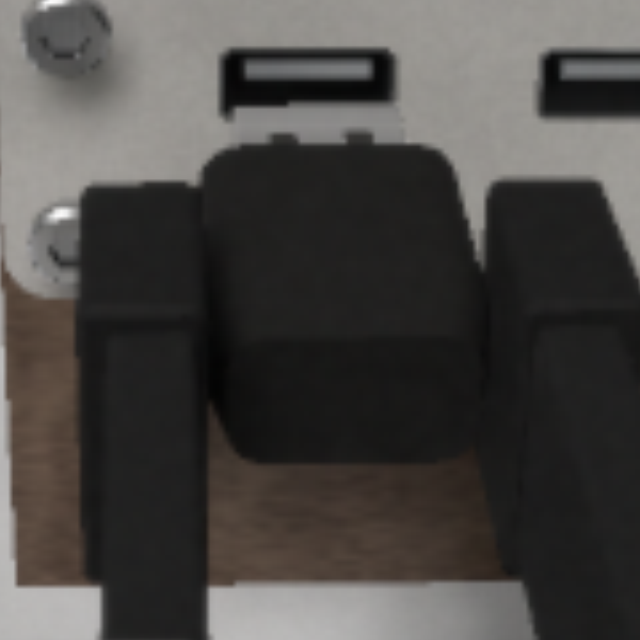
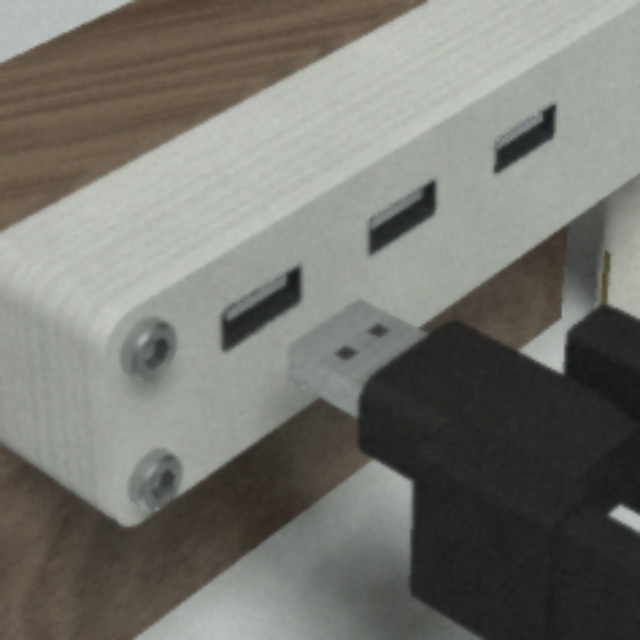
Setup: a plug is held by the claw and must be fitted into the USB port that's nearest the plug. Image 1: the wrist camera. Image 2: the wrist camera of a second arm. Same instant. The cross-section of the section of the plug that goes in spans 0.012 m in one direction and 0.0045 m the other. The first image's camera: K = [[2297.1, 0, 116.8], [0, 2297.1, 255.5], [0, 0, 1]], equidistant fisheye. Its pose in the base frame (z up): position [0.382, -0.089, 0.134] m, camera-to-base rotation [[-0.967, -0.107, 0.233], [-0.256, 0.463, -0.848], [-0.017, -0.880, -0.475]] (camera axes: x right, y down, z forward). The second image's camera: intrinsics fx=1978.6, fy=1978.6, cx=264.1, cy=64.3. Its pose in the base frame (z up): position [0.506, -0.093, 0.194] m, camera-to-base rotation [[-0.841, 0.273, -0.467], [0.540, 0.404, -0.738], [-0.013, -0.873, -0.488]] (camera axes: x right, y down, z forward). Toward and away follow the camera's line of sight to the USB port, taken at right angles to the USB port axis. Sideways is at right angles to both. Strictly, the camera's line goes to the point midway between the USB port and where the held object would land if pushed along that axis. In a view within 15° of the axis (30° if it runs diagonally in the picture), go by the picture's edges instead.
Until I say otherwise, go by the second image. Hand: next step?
It's lined up and straight, so guide it straight in.
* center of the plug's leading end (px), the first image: (315, 131)
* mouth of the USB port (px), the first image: (307, 85)
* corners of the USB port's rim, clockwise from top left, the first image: (224, 54), (391, 53), (389, 115), (223, 116)
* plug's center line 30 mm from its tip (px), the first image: (346, 343)
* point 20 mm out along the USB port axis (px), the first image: (324, 205)
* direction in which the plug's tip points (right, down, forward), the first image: [0.01, -0.48, 0.88]
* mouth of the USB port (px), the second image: (262, 306)
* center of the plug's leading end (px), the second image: (322, 337)
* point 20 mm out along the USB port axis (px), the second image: (399, 382)
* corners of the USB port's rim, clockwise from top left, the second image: (222, 312), (300, 263), (301, 300), (223, 350)
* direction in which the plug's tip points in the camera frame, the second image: [-0.73, -0.33, 0.60]
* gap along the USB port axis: 0.009 m
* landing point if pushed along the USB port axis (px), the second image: (262, 304)
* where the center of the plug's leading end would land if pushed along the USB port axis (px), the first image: (307, 81)
